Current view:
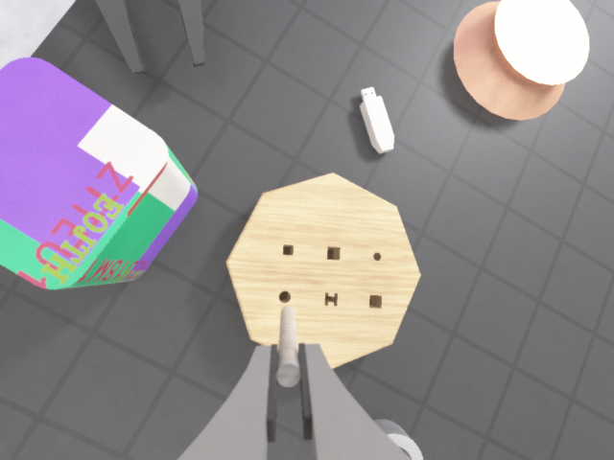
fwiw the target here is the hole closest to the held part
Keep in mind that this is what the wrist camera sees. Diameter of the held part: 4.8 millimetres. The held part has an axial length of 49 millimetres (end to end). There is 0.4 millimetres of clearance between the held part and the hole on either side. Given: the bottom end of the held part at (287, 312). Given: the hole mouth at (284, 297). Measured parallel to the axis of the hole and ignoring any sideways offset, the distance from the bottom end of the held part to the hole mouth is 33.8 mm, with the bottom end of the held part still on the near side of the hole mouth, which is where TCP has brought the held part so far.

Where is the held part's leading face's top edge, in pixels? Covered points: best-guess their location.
(287, 305)

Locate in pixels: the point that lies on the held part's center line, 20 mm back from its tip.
(287, 330)

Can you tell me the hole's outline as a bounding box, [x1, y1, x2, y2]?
[278, 290, 290, 303]

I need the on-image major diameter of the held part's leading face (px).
14

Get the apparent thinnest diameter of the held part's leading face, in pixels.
13

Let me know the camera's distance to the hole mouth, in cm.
15.1 cm

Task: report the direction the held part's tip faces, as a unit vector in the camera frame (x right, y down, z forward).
[-0.07, -0.01, 1.00]

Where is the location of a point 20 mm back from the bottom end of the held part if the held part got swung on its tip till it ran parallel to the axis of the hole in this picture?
(294, 322)

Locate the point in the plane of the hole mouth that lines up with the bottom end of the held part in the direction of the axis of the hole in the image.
(280, 302)

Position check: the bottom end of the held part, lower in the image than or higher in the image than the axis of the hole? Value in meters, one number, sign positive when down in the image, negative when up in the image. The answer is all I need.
0.0023

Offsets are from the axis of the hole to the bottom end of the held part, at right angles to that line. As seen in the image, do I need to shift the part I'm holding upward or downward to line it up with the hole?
upward

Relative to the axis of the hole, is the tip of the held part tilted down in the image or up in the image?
up

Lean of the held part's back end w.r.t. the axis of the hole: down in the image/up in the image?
down

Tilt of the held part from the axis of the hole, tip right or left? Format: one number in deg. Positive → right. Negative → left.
5

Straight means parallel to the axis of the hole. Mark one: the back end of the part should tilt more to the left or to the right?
right
